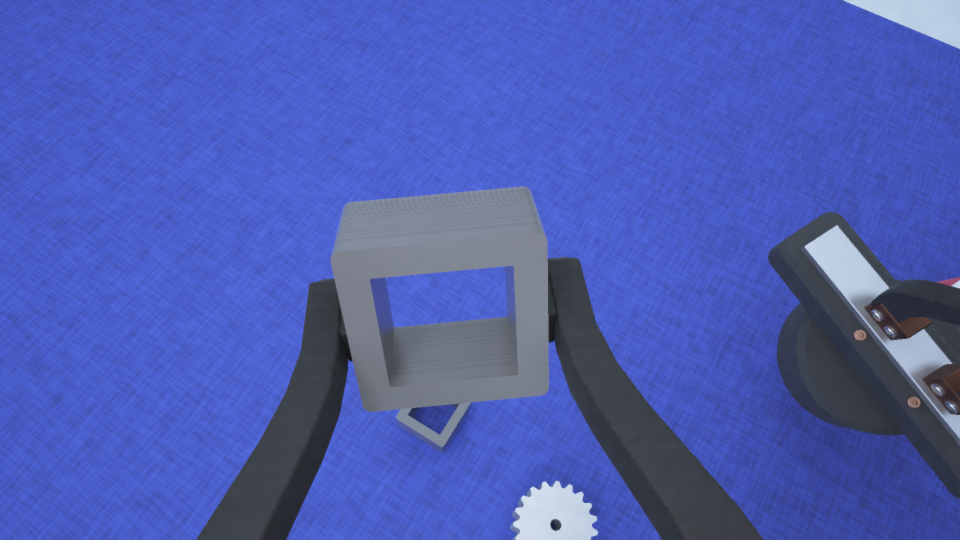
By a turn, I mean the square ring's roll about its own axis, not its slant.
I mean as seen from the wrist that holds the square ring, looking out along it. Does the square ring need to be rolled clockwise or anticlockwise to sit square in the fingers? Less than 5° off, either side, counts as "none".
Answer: none
